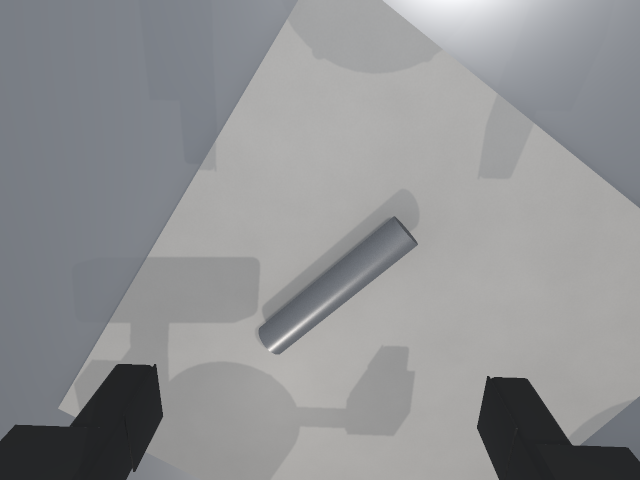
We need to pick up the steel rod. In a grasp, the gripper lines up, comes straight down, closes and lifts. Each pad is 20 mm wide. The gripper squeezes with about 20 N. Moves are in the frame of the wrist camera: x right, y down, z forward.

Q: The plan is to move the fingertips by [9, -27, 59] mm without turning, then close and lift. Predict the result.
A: It's held firmly, and lifts cleanly.
